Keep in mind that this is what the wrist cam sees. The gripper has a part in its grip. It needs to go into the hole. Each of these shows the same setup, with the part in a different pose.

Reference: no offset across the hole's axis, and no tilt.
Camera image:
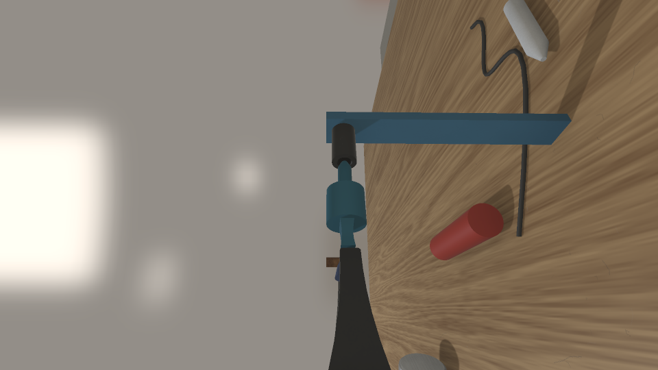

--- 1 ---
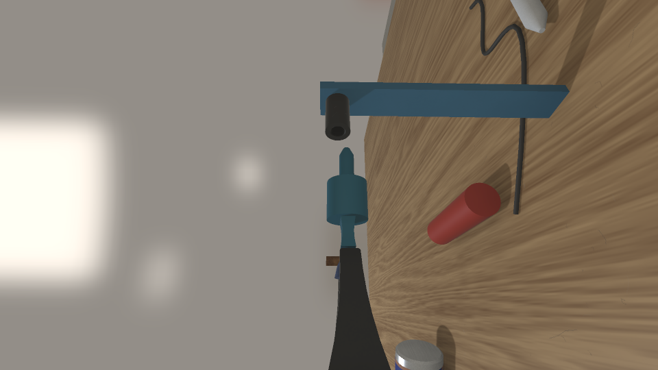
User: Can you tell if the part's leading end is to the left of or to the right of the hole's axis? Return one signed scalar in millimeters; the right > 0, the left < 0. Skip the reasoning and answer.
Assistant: 4

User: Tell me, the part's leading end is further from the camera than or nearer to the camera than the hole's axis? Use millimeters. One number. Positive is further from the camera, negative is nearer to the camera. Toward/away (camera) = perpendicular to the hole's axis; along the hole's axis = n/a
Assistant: -1
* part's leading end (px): (346, 148)
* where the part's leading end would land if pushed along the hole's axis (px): (345, 130)
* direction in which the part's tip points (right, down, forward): [0.01, -0.92, 0.39]
